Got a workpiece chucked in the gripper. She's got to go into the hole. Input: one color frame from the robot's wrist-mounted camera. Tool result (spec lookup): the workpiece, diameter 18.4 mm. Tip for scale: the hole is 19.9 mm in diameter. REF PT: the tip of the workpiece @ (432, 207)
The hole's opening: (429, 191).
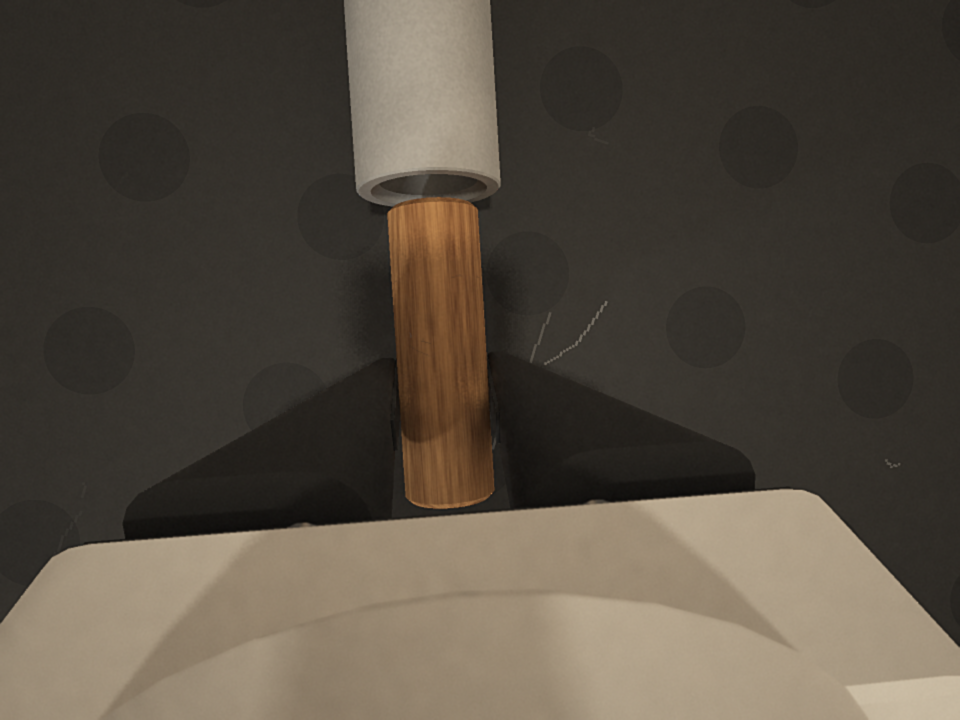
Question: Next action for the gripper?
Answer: It's lined up and straight, so guide it straight in.
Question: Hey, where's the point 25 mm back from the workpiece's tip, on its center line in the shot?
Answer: (440, 330)
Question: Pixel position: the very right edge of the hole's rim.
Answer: (478, 189)
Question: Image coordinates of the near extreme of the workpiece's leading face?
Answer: (432, 197)
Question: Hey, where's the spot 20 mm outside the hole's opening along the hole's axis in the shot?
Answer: (435, 289)
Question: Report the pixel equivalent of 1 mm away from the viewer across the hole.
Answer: 1.3
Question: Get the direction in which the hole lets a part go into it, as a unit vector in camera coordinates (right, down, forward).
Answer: [-0.06, -1.00, -0.03]
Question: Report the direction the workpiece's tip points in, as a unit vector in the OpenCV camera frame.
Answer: [-0.06, -1.00, -0.03]
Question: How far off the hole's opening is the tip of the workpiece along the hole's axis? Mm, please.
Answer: 3 mm
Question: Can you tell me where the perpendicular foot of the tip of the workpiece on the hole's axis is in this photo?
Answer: (430, 207)
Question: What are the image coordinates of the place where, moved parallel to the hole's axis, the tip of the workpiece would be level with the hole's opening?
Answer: (431, 191)
